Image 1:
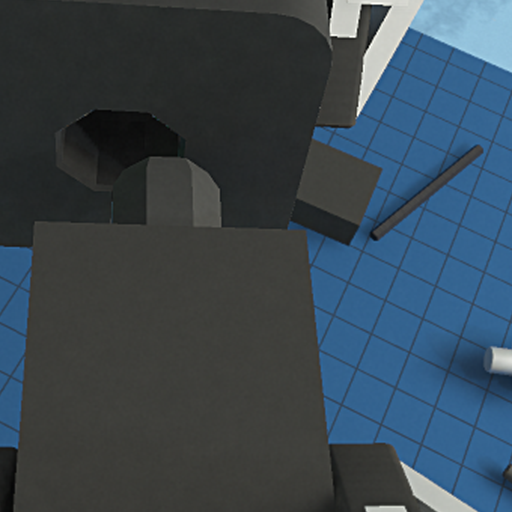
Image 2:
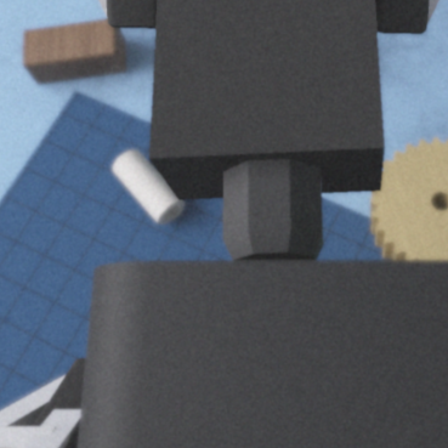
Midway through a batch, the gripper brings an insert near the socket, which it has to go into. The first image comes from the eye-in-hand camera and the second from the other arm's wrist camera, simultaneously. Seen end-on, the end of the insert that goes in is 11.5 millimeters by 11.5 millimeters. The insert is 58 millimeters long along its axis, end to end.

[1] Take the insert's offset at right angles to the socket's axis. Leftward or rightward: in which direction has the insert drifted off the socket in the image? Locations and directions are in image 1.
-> Rightward
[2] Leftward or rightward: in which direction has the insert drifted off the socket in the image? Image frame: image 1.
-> Rightward
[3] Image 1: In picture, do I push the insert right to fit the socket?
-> No
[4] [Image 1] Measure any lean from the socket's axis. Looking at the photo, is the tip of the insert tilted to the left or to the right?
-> To the left.
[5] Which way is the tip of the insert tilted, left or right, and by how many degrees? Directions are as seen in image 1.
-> Left, 1.9 degrees
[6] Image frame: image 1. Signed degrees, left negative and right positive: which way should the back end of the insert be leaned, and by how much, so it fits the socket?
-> -1.9°
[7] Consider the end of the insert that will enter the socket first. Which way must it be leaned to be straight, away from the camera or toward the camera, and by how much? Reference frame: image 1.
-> Away from the camera, 3.6°
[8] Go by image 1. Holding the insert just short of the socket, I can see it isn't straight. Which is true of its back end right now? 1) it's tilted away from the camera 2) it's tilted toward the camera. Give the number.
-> 1
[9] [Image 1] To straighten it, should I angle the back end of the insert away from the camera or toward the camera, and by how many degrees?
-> Toward the camera, 3.6 degrees
